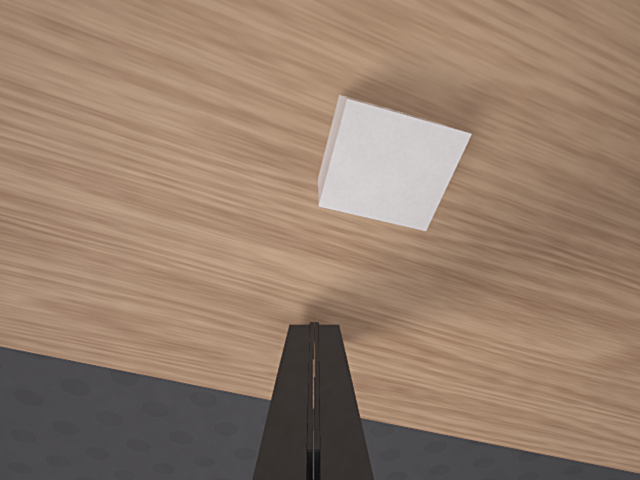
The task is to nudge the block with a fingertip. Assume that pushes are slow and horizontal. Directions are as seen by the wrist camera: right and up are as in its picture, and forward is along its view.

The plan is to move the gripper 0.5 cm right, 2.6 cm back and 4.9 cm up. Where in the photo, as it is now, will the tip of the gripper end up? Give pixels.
(331, 174)

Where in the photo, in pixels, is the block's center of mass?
(380, 160)

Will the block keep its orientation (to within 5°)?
No.
